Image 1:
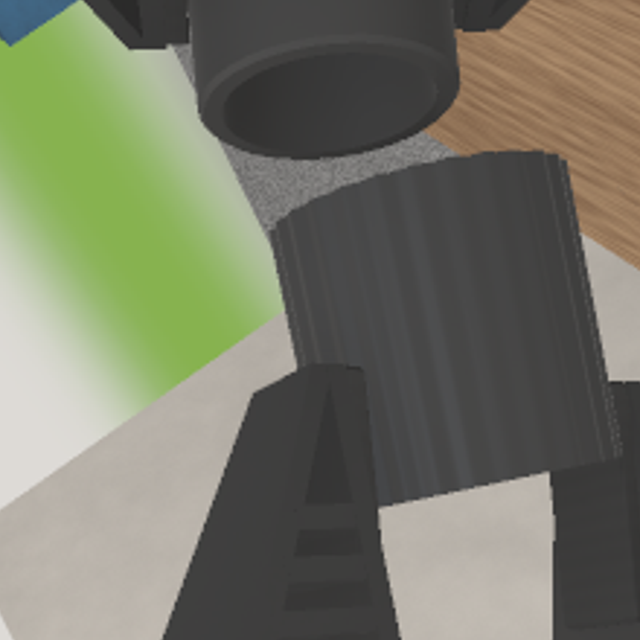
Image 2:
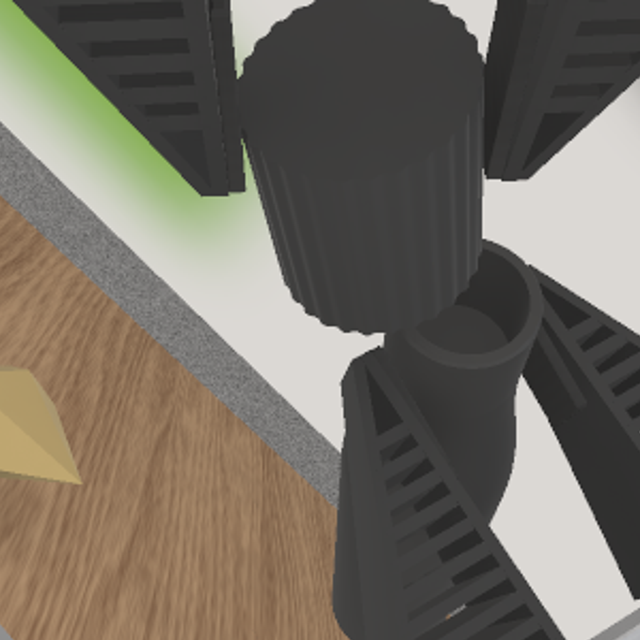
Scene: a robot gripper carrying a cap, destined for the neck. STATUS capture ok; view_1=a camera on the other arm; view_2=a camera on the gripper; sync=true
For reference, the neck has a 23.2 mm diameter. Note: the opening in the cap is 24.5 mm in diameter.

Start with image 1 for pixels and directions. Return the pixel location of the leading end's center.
(416, 203)
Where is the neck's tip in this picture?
(329, 106)
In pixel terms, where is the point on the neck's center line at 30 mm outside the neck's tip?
(362, 442)
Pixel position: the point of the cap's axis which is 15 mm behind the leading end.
(447, 356)
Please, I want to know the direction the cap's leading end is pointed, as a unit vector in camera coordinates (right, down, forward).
[-0.21, -0.97, -0.08]
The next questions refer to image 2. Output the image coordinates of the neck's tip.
(467, 299)
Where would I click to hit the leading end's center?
(379, 249)
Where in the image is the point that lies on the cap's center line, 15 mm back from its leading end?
(368, 168)
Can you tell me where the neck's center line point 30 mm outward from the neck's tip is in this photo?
(508, 140)
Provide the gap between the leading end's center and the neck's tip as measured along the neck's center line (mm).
5.1
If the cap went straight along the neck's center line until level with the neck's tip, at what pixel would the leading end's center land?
(377, 271)
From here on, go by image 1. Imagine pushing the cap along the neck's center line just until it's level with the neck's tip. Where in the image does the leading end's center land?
(411, 152)
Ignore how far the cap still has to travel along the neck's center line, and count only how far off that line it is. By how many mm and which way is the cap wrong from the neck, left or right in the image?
7.1 mm right
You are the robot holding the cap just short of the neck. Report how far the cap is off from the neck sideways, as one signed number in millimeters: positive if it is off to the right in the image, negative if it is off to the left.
+7.1 mm
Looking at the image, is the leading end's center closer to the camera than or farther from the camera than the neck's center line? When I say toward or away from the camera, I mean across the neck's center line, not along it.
Farther
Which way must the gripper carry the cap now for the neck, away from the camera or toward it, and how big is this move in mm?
Toward the camera, 12.2 mm.
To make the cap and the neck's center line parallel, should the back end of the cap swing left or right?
Left
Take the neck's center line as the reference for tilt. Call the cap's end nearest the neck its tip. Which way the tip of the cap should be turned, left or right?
It should be turned to the right.
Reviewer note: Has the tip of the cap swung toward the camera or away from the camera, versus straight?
The tip has swung 7.5° toward the camera.
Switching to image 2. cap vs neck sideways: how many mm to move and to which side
14.0 mm, right
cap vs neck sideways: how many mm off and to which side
14.0 mm, left
